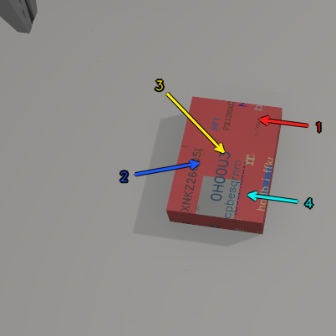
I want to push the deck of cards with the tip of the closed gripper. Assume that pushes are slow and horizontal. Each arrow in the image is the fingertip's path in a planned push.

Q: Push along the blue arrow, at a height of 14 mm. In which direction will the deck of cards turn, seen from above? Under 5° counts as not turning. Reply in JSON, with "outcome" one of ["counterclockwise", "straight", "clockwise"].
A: {"outcome": "straight"}
